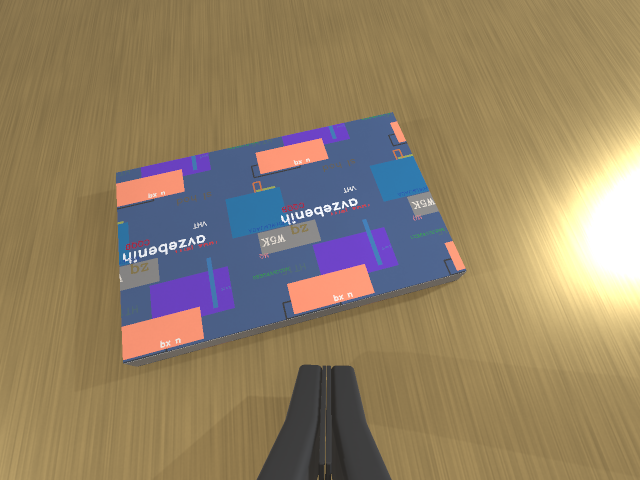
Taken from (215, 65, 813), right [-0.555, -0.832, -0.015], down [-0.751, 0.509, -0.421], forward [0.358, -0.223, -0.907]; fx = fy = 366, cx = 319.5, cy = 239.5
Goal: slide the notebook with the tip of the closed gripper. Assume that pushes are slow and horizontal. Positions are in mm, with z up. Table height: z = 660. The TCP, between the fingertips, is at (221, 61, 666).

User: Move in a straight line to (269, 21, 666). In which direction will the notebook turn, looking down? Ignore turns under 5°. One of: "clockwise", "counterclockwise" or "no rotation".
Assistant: counterclockwise

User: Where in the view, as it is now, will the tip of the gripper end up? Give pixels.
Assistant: (339, 237)

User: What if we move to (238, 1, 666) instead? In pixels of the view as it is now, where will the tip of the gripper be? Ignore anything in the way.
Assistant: (420, 267)

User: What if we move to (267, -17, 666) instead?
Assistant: (411, 199)
